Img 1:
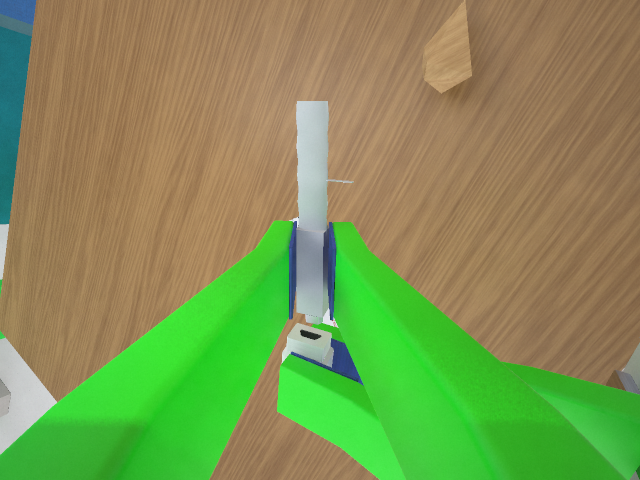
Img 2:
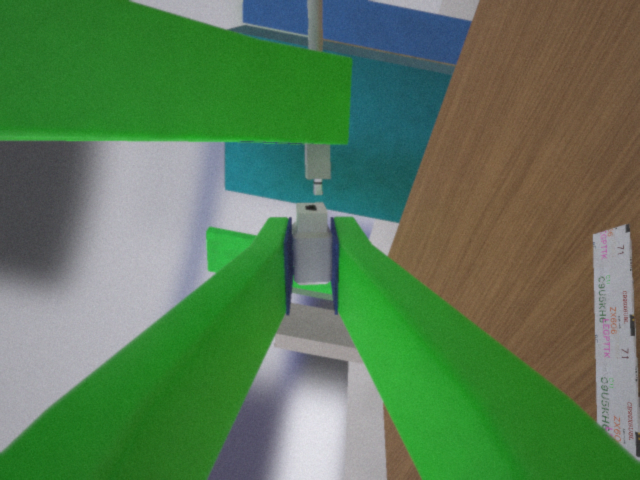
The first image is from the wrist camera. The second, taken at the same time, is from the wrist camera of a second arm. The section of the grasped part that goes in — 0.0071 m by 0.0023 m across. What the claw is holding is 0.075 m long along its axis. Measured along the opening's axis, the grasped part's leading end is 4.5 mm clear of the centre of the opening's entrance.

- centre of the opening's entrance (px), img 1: (309, 335)
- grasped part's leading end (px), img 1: (313, 321)
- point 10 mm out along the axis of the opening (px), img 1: (311, 312)
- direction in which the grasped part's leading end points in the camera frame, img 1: [0.00, 0.93, 0.36]
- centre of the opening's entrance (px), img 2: (310, 207)
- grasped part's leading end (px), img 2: (317, 193)
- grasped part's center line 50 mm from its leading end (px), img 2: (315, 17)
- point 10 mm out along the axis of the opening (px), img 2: (310, 176)
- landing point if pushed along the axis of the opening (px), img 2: (317, 207)
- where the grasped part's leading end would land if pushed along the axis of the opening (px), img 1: (312, 331)
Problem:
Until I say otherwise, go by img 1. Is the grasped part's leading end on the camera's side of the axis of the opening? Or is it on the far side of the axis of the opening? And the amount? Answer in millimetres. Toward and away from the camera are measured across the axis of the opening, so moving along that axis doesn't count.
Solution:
far side, 2.1 mm
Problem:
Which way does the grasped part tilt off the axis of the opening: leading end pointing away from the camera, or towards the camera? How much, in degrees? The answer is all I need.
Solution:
towards, 1 degree
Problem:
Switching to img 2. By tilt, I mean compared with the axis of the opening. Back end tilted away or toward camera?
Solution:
away
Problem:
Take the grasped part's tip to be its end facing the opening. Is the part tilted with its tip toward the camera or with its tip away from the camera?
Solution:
It's tilted 4° with its tip toward the camera.
